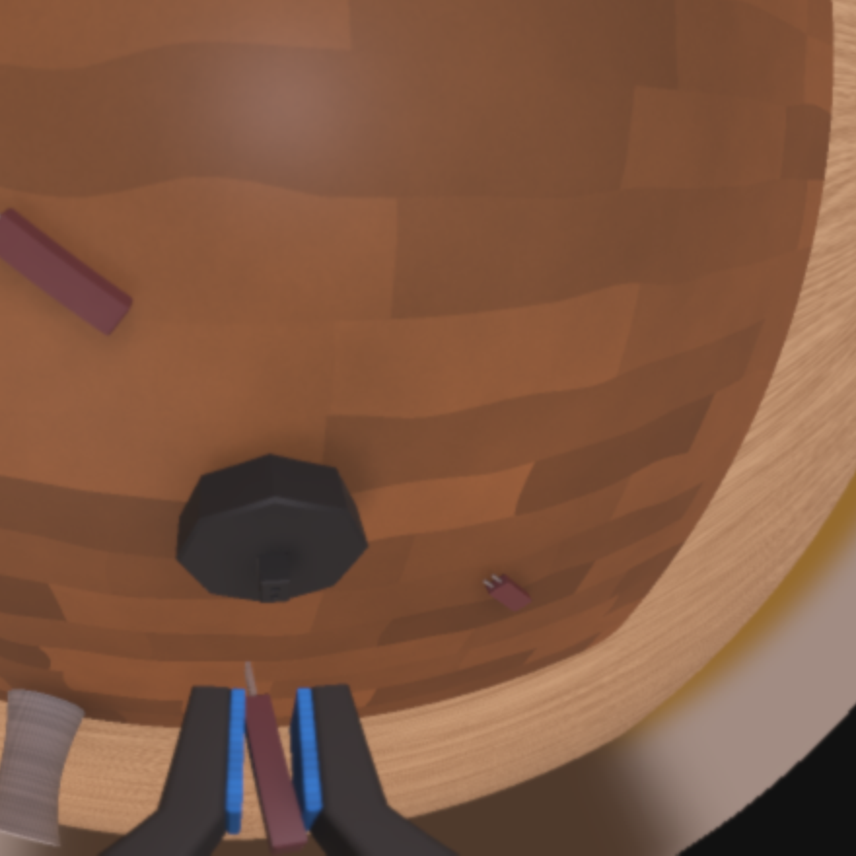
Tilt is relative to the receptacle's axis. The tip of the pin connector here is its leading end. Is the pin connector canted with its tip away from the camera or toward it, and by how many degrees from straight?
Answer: Tip away from the camera, 6.0°
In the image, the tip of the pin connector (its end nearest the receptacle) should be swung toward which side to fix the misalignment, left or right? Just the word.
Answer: right
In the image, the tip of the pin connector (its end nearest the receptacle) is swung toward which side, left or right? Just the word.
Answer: left
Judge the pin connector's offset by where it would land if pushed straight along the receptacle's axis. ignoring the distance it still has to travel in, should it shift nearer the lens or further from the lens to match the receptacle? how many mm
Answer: further from the lens, 7.4 mm
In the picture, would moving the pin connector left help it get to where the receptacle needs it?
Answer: No
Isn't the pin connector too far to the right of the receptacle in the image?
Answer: No
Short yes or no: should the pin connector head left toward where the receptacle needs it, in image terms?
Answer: No
